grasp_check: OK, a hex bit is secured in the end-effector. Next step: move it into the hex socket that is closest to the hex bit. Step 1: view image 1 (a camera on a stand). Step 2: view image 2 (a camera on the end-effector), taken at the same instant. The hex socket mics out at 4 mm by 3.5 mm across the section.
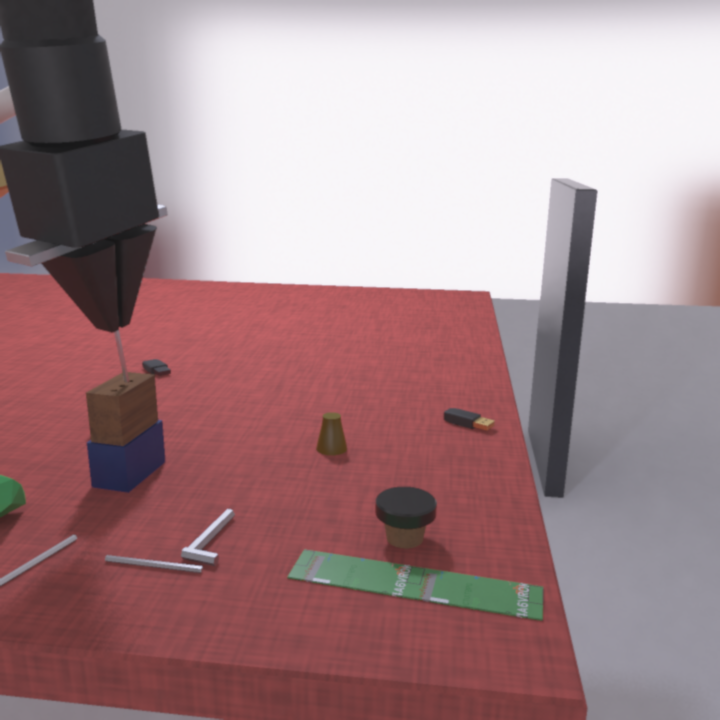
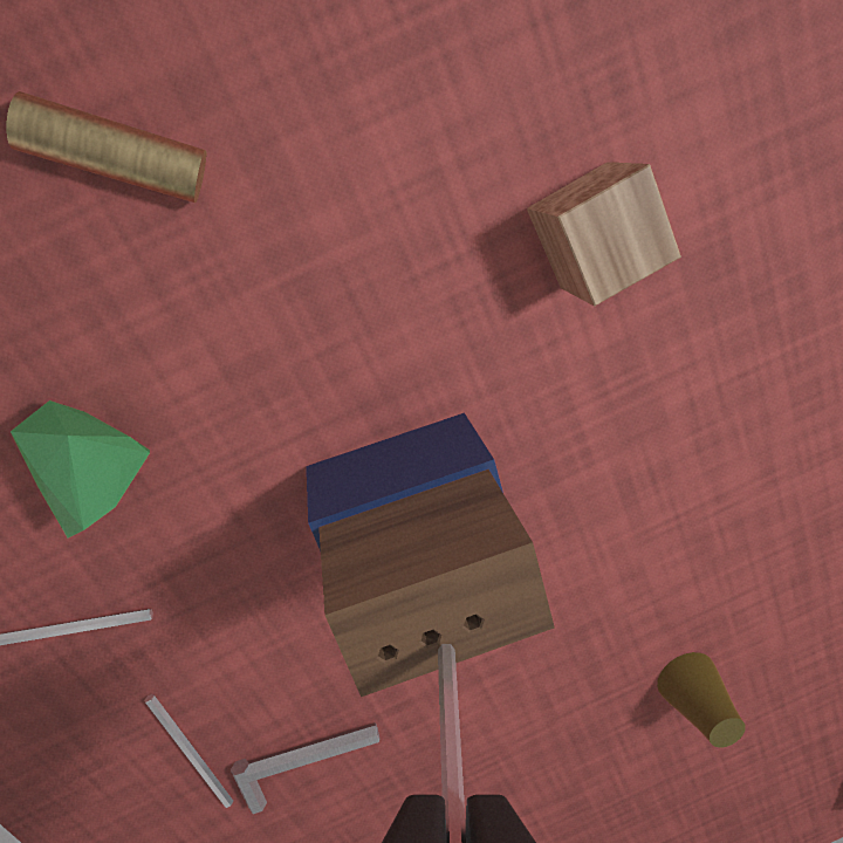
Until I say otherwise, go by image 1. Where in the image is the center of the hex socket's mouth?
[122, 385]

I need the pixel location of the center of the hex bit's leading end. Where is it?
[126, 381]

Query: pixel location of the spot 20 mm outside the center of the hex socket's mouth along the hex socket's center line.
[119, 355]

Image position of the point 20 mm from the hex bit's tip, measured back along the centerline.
[120, 353]

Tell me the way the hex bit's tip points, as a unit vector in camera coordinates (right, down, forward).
[0.03, 0.88, 0.47]

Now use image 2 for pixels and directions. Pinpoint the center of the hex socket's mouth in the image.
[430, 638]

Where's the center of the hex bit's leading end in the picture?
[446, 649]

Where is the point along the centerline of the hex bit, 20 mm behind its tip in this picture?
[450, 734]

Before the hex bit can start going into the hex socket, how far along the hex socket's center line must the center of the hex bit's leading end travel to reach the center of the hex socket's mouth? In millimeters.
2.2 mm

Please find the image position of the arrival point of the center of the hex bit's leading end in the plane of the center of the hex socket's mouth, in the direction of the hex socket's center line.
[444, 641]

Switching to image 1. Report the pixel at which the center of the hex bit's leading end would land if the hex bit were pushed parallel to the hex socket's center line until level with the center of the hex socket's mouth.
[127, 384]

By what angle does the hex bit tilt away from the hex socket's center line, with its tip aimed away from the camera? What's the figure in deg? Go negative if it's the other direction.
9

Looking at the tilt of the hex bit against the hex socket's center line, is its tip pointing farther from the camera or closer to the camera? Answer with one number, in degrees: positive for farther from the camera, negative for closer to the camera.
9

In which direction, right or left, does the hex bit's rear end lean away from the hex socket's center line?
Left

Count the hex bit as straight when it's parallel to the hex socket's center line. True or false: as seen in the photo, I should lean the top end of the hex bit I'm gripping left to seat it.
False

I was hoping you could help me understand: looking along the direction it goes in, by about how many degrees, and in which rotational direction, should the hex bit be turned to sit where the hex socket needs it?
16° counterclockwise

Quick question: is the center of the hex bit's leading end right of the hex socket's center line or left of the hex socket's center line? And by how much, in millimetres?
2.9 mm right

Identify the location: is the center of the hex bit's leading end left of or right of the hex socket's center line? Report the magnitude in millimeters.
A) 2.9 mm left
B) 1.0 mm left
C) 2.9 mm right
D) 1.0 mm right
C

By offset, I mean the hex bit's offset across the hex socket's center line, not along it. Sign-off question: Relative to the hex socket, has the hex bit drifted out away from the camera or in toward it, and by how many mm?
Out away from the camera, 0.9 mm

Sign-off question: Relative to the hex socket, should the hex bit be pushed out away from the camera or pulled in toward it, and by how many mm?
In toward the camera, 0.9 mm

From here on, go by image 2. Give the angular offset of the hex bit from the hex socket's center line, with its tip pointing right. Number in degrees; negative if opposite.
10
